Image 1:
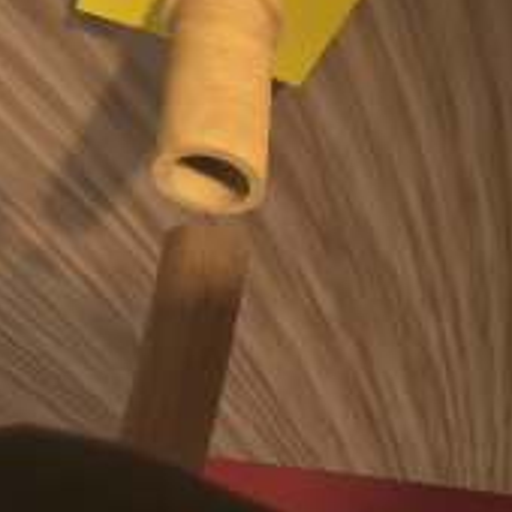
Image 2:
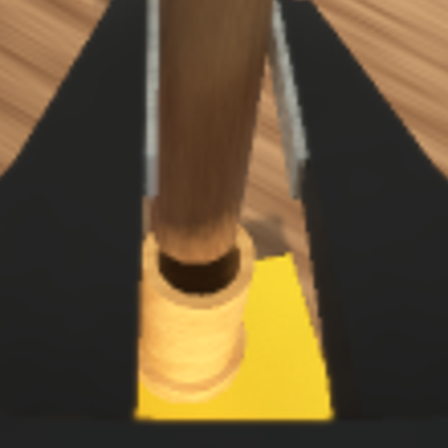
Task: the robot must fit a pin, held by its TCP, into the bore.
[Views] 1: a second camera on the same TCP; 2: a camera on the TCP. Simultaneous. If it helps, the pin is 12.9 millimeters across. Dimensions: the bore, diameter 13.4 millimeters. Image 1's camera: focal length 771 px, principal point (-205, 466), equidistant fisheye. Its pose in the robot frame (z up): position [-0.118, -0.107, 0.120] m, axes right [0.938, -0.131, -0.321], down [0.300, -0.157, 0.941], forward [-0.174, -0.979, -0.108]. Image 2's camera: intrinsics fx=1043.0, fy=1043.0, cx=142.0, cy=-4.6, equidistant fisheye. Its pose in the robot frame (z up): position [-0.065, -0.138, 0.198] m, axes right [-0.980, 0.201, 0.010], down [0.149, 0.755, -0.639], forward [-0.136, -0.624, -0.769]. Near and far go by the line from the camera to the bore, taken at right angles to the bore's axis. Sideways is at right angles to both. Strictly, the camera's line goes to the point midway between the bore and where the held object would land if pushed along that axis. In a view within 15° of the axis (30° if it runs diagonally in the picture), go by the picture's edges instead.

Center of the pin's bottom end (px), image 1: (206, 246)
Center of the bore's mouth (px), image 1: (208, 181)
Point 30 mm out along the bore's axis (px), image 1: (179, 359)
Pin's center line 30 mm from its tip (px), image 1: (163, 439)
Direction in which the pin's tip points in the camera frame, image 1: [0.33, -0.94, 0.05]
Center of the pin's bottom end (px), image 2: (194, 225)
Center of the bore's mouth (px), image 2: (198, 257)
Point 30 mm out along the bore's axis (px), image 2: (211, 161)
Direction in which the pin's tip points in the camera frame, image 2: [-0.01, 0.68, 0.73]
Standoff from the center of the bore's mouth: 11.2 mm
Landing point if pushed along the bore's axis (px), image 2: (190, 257)
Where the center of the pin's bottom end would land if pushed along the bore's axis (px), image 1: (214, 185)
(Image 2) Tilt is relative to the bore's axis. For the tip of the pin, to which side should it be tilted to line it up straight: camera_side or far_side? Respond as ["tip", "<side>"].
["tip", "far_side"]
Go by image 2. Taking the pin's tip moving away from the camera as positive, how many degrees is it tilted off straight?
-3°
